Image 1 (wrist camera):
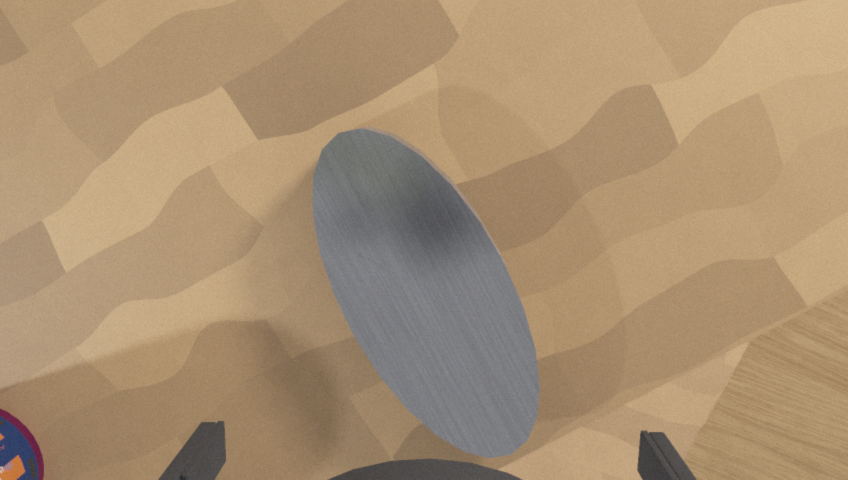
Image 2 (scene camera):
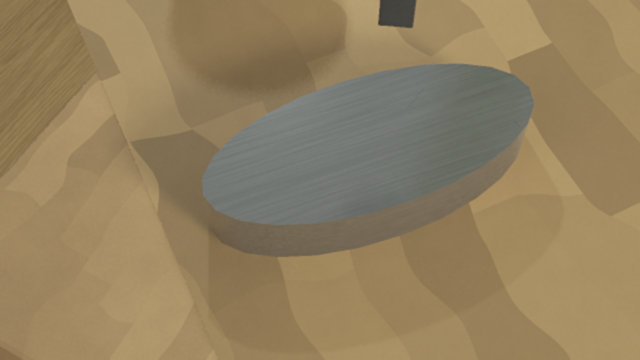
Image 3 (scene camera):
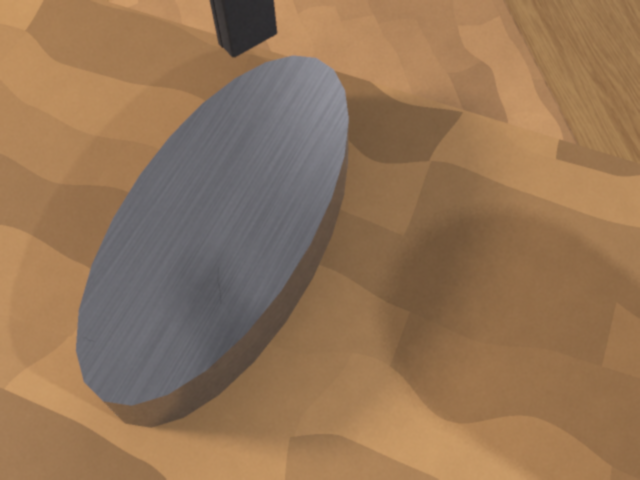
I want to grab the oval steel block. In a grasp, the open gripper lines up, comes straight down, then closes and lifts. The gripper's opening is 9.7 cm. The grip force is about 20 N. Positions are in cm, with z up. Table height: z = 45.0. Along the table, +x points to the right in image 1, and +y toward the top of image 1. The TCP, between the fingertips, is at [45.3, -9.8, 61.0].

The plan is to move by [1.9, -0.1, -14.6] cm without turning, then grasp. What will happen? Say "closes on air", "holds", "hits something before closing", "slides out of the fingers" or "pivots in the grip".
hits something before closing

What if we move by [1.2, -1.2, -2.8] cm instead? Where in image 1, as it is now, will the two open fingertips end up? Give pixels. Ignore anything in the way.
[302, 431] and [650, 439]

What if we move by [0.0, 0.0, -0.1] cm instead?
[227, 437] and [636, 447]

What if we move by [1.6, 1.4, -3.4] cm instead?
[317, 335] and [662, 342]

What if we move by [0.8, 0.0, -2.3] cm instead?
[280, 399] and [641, 407]
